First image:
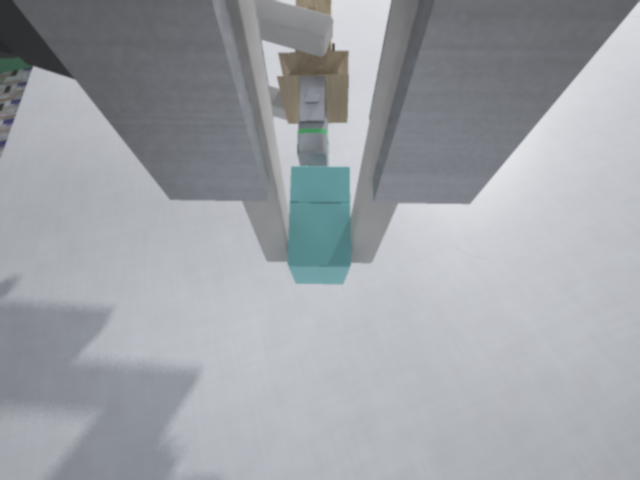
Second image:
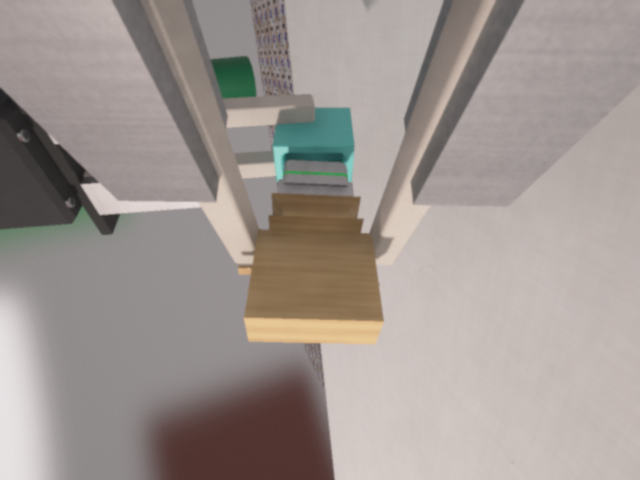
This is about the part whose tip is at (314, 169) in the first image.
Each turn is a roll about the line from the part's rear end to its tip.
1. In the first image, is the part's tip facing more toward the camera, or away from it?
toward

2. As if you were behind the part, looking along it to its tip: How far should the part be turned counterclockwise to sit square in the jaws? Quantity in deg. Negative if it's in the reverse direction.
2
